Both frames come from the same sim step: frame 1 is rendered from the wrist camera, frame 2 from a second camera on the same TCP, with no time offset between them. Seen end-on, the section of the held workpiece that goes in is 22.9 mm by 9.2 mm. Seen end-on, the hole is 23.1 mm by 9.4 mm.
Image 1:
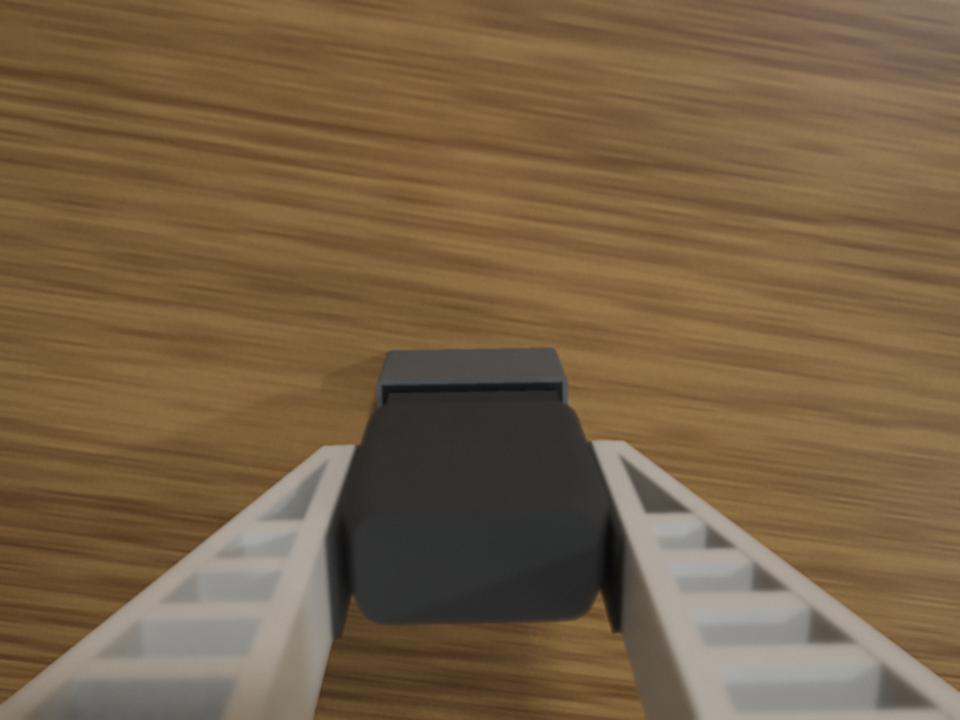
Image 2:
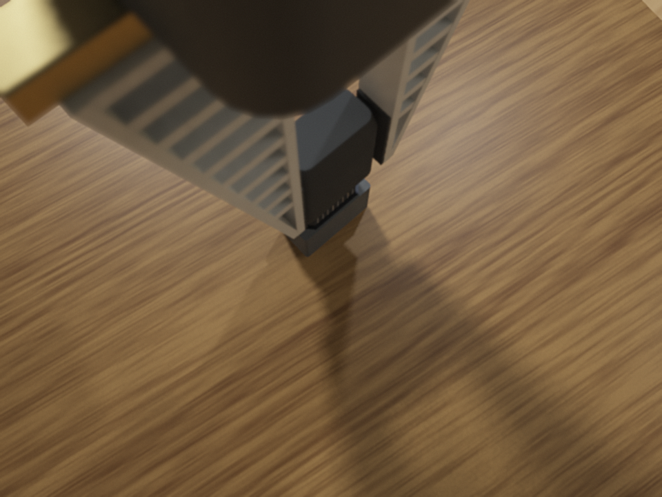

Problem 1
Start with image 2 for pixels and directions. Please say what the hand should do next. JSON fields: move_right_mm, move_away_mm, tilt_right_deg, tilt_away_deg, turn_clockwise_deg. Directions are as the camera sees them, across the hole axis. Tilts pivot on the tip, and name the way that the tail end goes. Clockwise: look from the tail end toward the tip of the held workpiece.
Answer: {"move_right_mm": 0.0, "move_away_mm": 0.0, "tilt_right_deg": 0, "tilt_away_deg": 0, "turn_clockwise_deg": 0}
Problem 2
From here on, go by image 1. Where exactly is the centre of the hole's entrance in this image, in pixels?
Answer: (472, 421)
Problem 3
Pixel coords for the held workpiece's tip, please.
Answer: (473, 422)
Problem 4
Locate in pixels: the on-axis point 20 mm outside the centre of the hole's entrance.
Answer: (474, 481)
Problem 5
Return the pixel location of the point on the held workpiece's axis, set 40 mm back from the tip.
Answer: (475, 567)
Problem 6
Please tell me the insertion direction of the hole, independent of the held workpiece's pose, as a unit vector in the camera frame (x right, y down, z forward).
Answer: [-0.02, -0.28, 0.96]
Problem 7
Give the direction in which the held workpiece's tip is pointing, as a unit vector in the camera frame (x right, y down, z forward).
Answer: [-0.01, -0.28, 0.96]
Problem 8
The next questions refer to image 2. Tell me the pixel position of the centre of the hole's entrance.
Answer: (324, 198)
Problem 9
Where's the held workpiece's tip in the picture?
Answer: (324, 198)
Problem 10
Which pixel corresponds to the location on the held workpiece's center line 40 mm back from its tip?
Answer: (323, 128)
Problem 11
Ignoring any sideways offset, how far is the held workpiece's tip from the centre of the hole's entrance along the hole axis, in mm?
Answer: 0 mm
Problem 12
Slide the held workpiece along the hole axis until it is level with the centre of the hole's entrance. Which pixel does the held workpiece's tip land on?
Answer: (324, 198)
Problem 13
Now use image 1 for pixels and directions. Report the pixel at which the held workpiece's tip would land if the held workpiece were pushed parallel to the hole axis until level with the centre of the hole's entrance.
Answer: (473, 421)
